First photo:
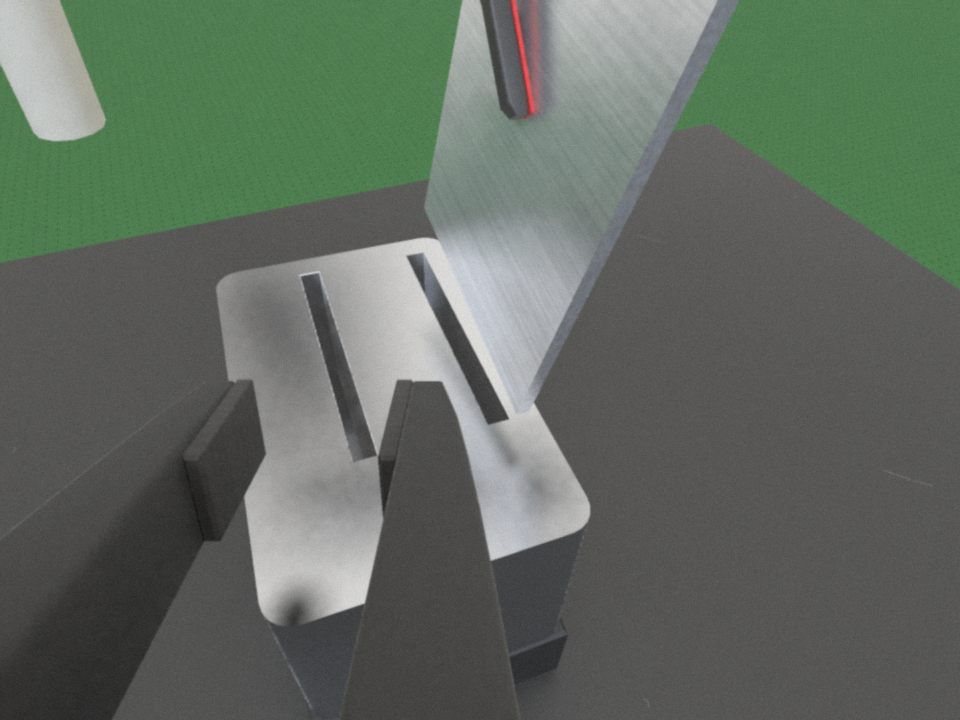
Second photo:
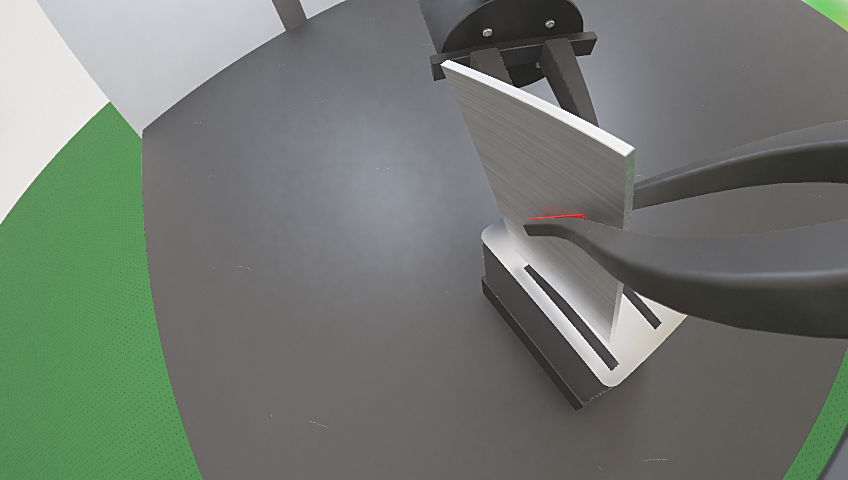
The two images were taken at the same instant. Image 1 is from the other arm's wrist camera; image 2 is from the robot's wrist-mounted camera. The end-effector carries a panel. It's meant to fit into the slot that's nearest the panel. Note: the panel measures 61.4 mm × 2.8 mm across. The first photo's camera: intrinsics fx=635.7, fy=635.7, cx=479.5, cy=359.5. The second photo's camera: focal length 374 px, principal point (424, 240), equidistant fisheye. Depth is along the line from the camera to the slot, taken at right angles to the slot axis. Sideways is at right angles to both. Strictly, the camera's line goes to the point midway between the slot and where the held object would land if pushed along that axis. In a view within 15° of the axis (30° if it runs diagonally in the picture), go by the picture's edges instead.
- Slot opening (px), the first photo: (451, 326)
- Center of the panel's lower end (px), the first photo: (470, 299)
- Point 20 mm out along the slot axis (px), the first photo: (451, 260)
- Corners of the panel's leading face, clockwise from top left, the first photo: (423, 208), (434, 207), (528, 412), (516, 414)
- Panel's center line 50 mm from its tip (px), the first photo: (532, 94)
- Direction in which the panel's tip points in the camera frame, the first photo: [-0.21, 0.59, 0.78]
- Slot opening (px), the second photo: (570, 314)
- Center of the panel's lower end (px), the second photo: (561, 291)
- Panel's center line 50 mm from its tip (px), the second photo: (548, 220)
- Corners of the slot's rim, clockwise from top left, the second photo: (523, 267), (531, 261), (619, 363), (611, 371)
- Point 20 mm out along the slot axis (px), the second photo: (578, 297)
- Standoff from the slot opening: 14.4 mm
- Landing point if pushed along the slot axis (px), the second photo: (556, 304)
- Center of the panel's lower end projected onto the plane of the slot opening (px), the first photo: (469, 345)
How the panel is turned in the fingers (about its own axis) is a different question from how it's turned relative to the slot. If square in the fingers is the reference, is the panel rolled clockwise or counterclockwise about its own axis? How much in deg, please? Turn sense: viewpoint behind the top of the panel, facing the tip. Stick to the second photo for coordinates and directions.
0°
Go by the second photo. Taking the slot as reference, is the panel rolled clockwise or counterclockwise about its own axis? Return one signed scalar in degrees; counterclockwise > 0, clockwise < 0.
1
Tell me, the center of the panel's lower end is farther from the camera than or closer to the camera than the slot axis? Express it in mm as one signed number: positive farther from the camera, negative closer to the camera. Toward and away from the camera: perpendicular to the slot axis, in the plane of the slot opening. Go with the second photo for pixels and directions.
2.0
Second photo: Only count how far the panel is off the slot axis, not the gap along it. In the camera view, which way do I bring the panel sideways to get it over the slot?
To the right
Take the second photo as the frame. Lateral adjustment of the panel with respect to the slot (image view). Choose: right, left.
Right
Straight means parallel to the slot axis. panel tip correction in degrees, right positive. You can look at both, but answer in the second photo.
-12
